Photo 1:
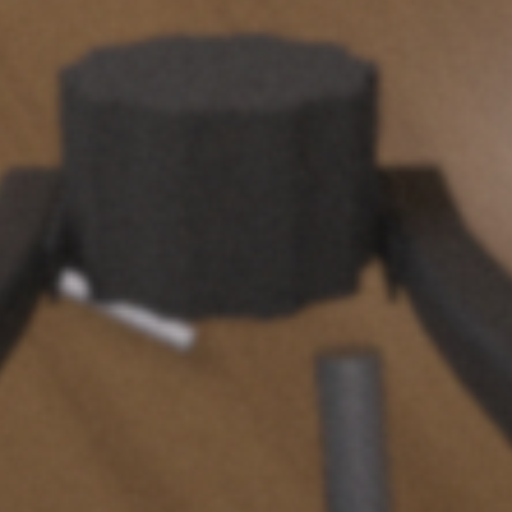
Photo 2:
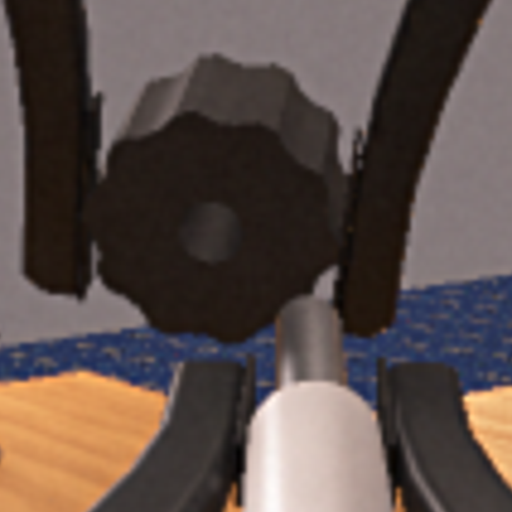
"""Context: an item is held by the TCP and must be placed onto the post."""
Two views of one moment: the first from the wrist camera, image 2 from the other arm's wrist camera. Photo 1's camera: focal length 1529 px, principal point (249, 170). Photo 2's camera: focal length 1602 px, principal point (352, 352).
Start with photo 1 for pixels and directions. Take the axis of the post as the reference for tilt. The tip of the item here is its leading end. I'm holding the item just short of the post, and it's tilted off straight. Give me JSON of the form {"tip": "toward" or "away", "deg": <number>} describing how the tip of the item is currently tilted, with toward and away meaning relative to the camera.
{"tip": "away", "deg": 12}

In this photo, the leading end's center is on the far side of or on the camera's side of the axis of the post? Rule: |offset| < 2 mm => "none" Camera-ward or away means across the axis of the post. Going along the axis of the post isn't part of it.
Camera's side

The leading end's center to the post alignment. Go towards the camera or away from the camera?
Away

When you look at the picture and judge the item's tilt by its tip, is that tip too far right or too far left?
The tip is too far left.
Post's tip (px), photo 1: (347, 351)
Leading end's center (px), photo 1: (221, 262)
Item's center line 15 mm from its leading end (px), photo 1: (219, 103)
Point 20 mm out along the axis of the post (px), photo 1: (332, 144)
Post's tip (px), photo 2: (308, 327)
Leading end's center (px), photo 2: (210, 233)
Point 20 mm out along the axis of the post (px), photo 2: (305, 278)
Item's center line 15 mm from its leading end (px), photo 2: (228, 178)
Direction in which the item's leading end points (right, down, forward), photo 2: [-0.06, 0.49, -0.87]
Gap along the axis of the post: 10.6 mm
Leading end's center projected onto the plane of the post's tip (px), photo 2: (206, 256)
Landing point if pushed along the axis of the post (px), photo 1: (230, 376)

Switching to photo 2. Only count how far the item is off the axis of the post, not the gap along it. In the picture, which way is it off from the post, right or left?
left

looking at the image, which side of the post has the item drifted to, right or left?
left
